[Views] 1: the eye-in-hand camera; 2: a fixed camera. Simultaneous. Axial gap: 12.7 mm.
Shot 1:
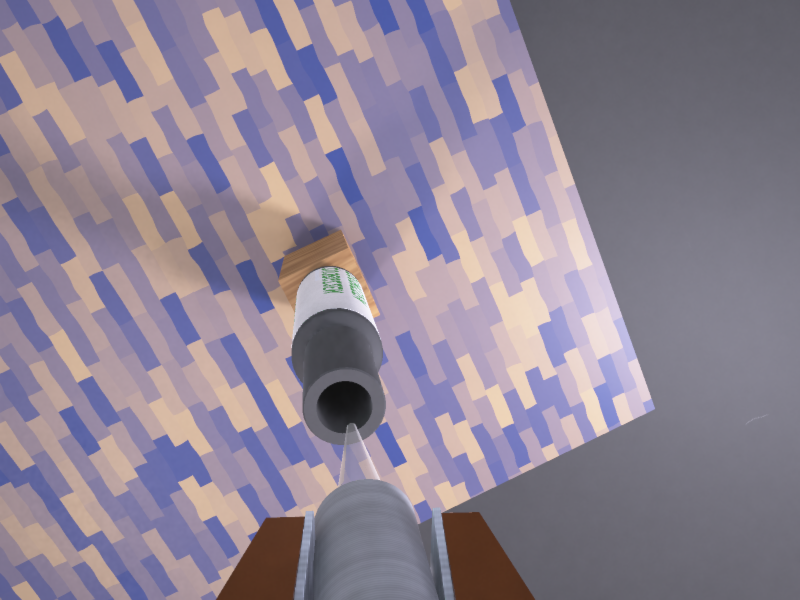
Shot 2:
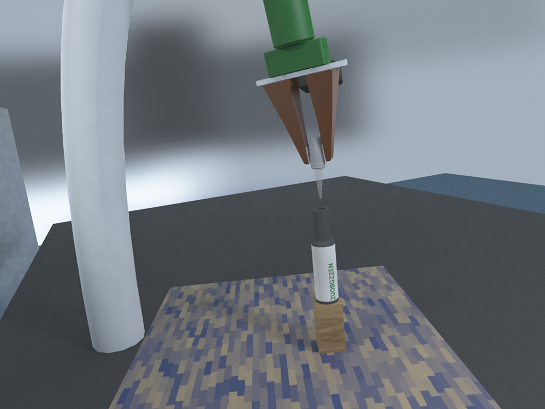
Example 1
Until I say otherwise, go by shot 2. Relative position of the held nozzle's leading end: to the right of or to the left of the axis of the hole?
Right
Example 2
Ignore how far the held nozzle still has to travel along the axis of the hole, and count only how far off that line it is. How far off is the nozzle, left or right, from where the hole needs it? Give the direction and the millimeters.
1 mm right
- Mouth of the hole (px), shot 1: [344, 407]
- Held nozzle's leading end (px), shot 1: [351, 427]
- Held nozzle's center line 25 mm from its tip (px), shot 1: [359, 484]
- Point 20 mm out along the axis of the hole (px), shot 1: [349, 443]
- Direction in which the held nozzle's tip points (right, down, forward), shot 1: [-0.14, -0.24, 0.96]
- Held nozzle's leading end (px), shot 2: [320, 198]
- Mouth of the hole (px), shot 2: [320, 208]
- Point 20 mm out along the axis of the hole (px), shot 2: [319, 192]
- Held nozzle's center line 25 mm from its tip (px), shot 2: [319, 178]
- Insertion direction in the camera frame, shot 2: [0.09, 0.97, 0.21]
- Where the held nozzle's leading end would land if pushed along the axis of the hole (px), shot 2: [321, 208]
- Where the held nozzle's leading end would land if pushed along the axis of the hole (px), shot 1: [348, 405]
